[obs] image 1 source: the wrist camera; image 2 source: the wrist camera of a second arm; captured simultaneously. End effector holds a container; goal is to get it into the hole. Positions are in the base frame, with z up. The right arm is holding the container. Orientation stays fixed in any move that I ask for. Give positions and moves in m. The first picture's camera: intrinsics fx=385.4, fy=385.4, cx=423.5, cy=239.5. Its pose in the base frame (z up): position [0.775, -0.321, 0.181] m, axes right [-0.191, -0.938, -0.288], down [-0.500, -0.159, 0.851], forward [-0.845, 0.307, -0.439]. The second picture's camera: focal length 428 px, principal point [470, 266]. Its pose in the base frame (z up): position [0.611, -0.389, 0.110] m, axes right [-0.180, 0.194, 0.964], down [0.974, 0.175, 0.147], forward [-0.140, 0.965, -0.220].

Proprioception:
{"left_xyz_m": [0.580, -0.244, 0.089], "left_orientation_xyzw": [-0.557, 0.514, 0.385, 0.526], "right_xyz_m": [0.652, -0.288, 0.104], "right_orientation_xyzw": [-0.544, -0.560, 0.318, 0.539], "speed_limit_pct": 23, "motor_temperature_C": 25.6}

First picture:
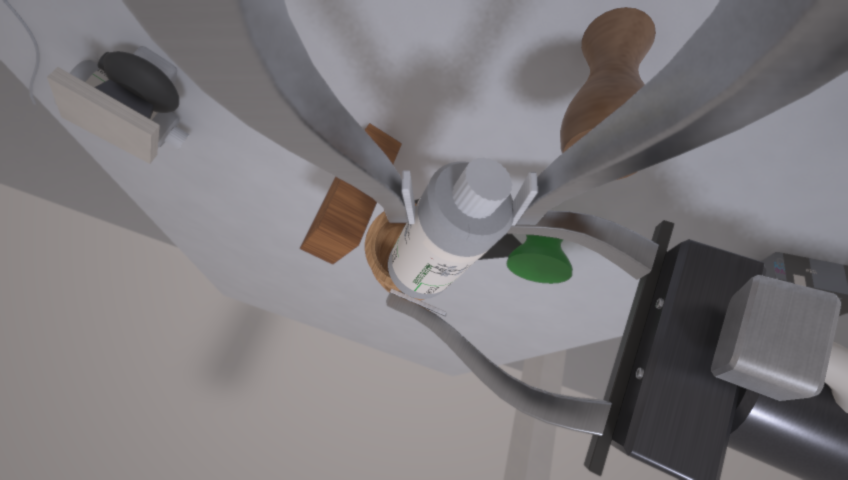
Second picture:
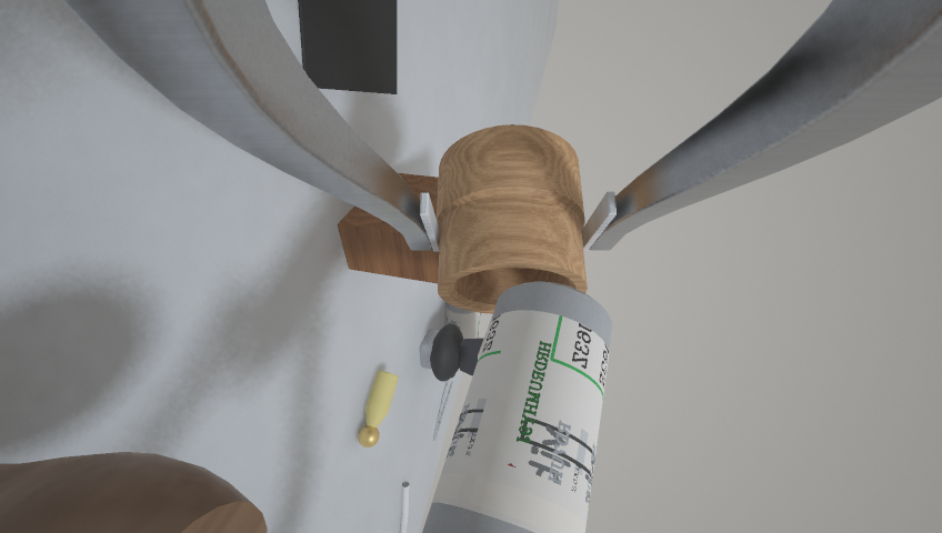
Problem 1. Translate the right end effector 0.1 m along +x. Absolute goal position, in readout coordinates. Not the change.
[0.752, -0.288, 0.104]
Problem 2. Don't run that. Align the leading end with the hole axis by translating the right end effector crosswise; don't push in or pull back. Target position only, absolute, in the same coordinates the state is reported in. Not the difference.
[0.657, -0.278, 0.092]
